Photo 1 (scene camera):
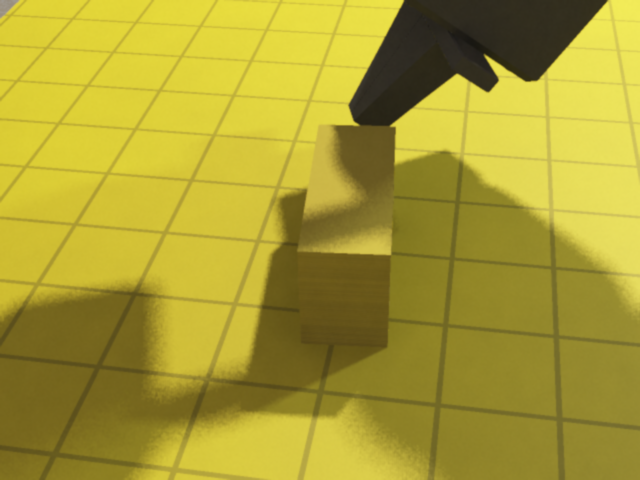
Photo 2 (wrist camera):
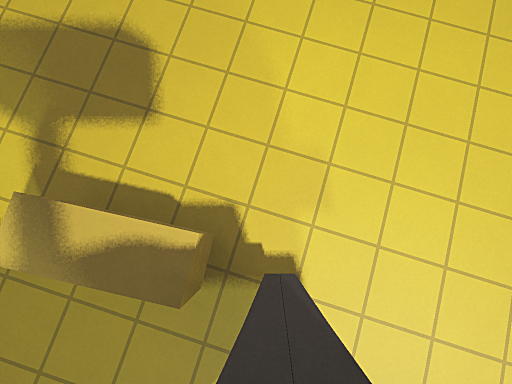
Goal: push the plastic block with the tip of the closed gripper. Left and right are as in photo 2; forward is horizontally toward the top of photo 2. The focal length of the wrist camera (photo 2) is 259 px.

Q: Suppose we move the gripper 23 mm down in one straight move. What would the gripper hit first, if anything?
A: The table

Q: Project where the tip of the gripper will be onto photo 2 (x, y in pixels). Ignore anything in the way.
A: [274, 275]

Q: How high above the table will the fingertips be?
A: -5 mm

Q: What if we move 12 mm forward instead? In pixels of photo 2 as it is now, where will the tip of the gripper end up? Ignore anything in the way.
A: [278, 253]
